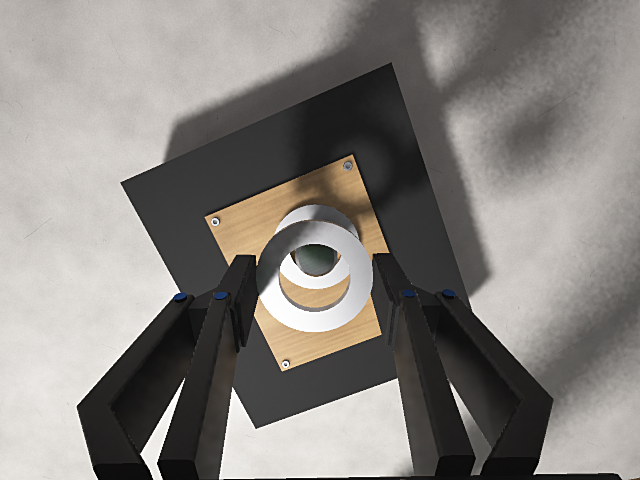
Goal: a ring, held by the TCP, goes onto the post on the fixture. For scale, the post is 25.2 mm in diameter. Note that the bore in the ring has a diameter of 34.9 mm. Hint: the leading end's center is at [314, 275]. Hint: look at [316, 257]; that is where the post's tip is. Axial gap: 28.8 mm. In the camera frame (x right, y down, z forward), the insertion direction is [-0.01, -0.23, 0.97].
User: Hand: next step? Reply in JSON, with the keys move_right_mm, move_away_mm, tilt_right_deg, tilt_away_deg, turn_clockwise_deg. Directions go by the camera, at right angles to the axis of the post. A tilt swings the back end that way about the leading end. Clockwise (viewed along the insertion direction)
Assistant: {"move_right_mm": 1.2, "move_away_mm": -0.3, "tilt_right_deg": 0, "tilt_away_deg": 1, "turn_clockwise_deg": 0}
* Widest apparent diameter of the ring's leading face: 113 px
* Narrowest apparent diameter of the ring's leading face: 107 px
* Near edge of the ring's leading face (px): [313, 219]
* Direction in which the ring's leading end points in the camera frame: [0.00, -0.22, 0.97]
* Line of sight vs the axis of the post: 17°
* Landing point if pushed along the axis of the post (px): [314, 258]
